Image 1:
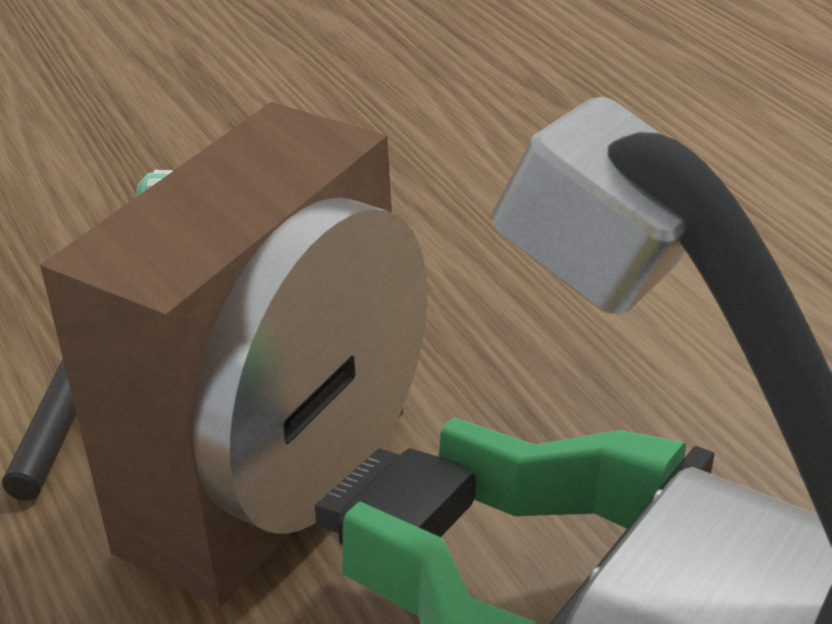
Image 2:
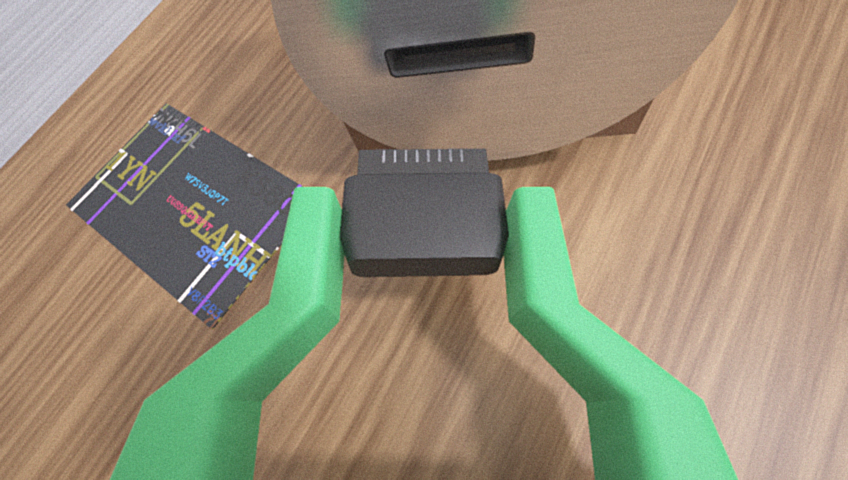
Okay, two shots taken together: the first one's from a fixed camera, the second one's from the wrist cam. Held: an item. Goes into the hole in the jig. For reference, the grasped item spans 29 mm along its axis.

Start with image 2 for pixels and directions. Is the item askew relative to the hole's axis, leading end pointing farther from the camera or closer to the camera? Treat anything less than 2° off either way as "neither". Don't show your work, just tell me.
farther
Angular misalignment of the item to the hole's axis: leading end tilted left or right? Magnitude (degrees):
left, 1.3°
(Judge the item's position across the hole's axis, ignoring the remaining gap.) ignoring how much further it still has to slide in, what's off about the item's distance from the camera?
it's too far
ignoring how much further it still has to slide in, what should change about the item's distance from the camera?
make it closer
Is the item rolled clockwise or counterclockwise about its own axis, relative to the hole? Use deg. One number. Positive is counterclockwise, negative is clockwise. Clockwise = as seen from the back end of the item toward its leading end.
-8.5
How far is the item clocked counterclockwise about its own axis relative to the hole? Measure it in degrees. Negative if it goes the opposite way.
-8.5
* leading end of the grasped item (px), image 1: [348, 485]
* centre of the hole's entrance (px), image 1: [320, 398]
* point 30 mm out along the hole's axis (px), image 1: [417, 437]
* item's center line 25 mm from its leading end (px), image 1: [430, 512]
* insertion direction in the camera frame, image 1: [-0.84, -0.30, 0.45]
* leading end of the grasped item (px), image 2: [422, 157]
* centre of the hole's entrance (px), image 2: [458, 56]
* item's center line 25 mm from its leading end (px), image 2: [424, 250]
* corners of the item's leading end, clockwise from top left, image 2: [358, 149], [486, 147], [483, 165], [362, 166]
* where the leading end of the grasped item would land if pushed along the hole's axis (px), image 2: [422, 108]
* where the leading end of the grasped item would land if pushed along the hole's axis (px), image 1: [302, 466]
